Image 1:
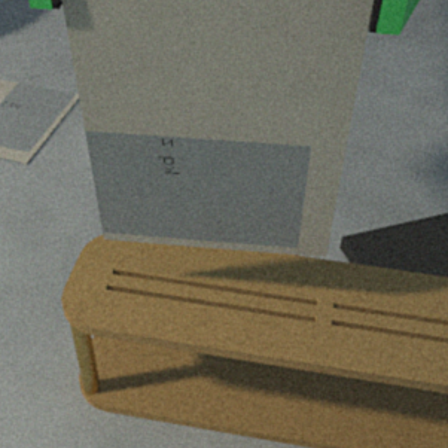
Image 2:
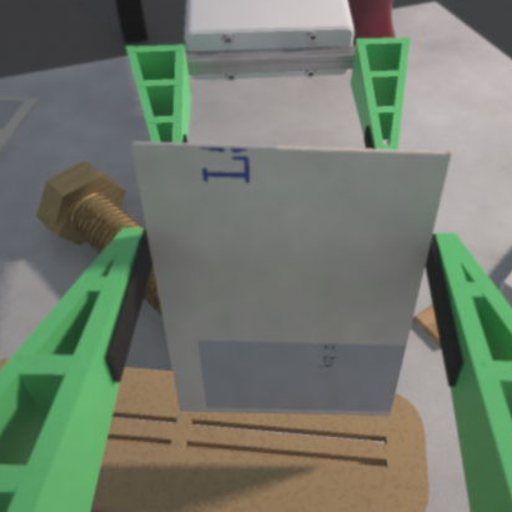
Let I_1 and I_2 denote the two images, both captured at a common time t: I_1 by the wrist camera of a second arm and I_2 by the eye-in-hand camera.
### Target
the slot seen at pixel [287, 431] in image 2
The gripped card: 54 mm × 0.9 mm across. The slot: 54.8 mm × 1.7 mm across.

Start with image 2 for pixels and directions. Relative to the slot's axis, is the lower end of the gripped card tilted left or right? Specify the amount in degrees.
left, 1°

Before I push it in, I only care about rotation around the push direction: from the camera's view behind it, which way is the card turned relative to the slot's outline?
Counterclockwise

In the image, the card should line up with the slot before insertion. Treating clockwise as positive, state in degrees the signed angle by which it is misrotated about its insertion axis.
-4°

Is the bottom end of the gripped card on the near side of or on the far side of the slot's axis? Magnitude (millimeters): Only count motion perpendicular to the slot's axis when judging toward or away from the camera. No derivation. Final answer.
near side, 3 mm

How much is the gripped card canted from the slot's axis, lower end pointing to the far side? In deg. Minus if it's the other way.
-2

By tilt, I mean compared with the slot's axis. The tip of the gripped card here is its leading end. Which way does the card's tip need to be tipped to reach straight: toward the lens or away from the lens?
Away from the lens, by 2°.

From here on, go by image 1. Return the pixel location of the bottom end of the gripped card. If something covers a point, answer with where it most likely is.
(213, 247)

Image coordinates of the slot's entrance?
(209, 302)

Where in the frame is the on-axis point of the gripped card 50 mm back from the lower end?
(213, 50)

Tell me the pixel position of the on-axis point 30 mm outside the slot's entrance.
(212, 211)

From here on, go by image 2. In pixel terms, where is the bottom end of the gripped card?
(285, 412)

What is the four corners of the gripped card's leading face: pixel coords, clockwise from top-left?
(185, 408), (384, 413), (384, 416), (185, 412)

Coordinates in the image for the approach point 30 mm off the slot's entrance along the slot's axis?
(287, 375)

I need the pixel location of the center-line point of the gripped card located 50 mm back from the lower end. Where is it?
(288, 286)

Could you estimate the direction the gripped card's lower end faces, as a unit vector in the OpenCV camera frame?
[-0.04, 0.81, 0.59]

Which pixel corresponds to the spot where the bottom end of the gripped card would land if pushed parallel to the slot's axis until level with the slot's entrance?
(285, 441)

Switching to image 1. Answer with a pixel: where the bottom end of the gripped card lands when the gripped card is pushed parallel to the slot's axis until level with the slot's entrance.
(212, 295)
